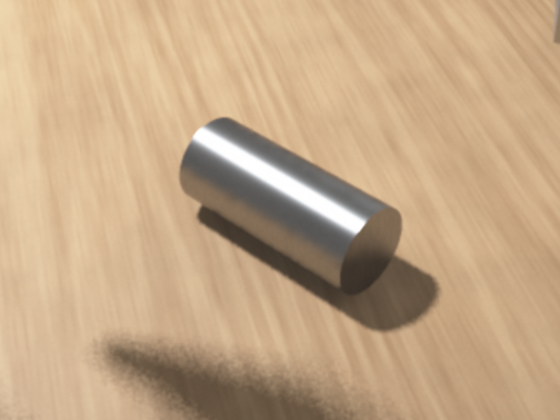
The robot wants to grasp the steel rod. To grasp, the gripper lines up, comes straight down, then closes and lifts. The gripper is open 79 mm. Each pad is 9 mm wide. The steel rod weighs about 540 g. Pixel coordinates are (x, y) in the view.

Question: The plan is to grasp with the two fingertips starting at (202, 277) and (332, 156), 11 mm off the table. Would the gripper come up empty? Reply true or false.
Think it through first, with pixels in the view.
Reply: Way in: clear.
The fingers overlap it by 23 mm from their tips.
Width at the pads: 33 mm
Once gripped, the pads press on it head-on.
Weight: about 540 g
Center of mass: (287, 202), 6 mm horizontally from the middle of where it's gripped
The pads can hold that.
Answer: false
